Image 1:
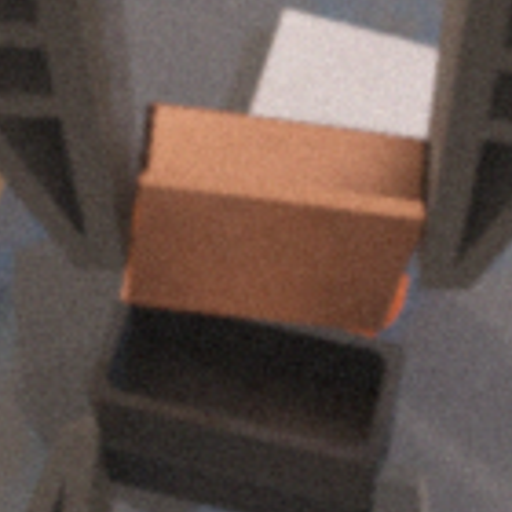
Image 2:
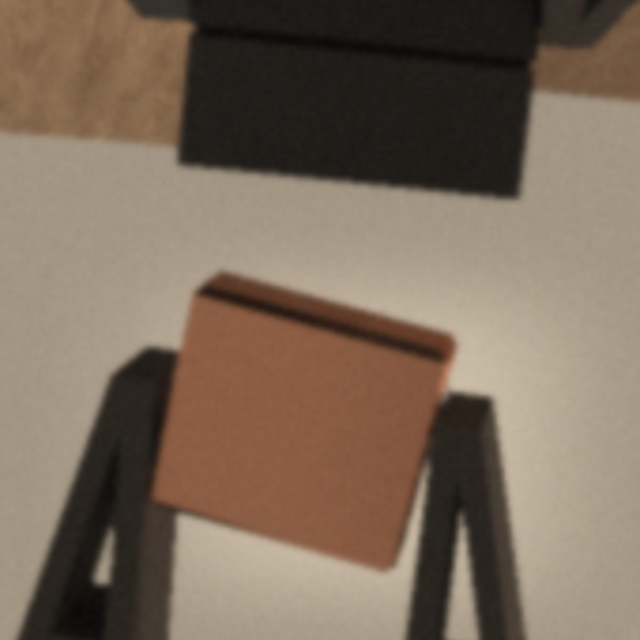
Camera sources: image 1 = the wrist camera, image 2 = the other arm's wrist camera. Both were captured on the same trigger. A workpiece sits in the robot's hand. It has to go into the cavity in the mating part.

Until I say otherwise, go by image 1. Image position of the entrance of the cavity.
(246, 369)

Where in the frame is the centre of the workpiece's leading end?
(254, 284)

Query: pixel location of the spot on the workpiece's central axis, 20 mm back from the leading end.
(284, 168)

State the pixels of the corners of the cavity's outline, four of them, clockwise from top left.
(132, 292), (391, 353), (365, 451), (101, 387)

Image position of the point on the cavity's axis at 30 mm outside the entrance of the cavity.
(243, 219)

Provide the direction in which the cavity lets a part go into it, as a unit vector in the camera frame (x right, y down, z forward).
[0.01, 0.36, 0.93]

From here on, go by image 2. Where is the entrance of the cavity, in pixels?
(347, 171)

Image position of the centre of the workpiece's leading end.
(329, 309)

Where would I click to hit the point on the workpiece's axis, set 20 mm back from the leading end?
(282, 505)

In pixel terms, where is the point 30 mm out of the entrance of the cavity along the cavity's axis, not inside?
(312, 490)

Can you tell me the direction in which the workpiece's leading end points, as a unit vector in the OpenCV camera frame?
[0.23, -0.94, -0.24]

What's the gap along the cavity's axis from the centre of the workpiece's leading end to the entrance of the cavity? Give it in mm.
13 mm

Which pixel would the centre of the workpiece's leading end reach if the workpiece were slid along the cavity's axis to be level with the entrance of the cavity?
(344, 166)

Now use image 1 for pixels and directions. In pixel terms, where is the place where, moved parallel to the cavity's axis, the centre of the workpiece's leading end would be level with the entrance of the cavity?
(255, 346)

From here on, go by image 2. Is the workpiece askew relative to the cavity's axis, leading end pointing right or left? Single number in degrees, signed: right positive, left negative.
7

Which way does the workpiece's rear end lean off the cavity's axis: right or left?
Left

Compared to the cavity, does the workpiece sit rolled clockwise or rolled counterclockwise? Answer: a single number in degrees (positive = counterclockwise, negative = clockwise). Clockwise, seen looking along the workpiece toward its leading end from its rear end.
11

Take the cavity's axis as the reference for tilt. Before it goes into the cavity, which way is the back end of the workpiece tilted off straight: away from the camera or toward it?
The back end is tilted 3° away from the camera.

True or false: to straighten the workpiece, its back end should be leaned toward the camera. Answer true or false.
true

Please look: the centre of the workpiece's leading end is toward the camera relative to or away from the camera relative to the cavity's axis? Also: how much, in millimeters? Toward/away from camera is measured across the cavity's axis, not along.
Away, 3 mm

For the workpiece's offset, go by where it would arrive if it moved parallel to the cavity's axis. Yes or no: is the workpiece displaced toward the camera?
No

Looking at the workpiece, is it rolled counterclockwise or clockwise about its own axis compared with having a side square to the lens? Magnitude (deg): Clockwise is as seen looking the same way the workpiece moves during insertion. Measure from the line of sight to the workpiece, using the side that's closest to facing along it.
Counterclockwise, 7°

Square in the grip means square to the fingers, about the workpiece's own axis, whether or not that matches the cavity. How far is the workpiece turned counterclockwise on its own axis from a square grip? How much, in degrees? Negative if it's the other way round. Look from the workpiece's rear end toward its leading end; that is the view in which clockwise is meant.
0
